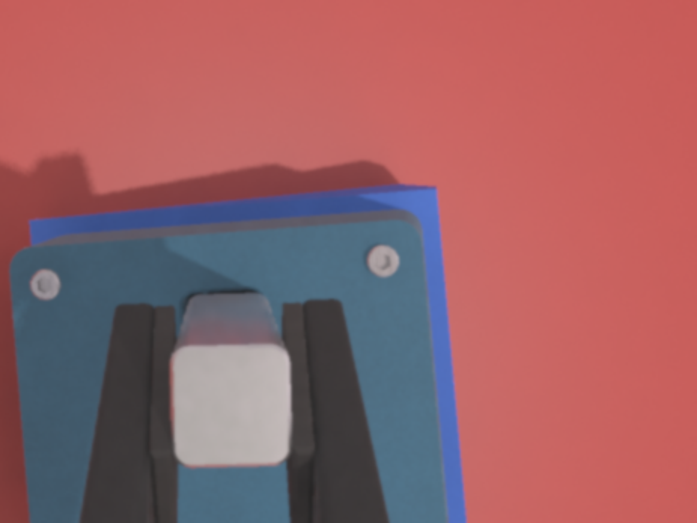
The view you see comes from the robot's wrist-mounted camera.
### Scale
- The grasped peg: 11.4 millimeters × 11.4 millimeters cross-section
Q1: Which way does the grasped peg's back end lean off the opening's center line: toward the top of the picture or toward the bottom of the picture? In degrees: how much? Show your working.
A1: Tip at (229, 334)
50 mm back along its center line: (230, 387)
If it were straight, that would be at (158, 413)
The difference has a component of 26.9 px toward the top of the picture
At about 9.67 px/mm, that's 26.9 / 9.67 = 2.8 mm
Its back end leans asin(2.8 / 50) = 3° that way, so its tip points toward the bottom of the picture
So: up, 3°
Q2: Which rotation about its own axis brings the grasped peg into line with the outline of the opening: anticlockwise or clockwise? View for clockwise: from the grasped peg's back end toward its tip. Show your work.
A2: Across its tip, its midline runs from (188, 335) to (269, 333)
Matched to the opening, that would run from (188, 338) to (269, 331)
So it's rolled about 3° clockwise
So: anticlockwise
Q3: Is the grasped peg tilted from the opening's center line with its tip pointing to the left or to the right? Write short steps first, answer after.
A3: Tip at (229, 334)
50 mm back along its center line: (230, 387)
If it were straight, that would be at (158, 413)
The difference has a component of 71.3 px to the right
At about 9.5 px/mm, that's 71.3 / 9.5 = 7.5 mm
Its back end leans asin(7.5 / 50) = 9° that way, so its tip points to the left
So: left
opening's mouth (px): (224, 332)
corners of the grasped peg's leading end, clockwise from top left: (187, 294), (268, 292), (270, 374), (189, 376)
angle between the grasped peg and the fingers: 39°
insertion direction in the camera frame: [0.15, 0.01, 0.99]
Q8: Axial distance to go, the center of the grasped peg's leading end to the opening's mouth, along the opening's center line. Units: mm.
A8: Can't tell exactly from nearly end-on: roughly 0 to 13 mm. A side view would settle it.
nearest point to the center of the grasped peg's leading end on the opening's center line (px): (221, 335)
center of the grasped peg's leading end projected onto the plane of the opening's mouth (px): (231, 331)
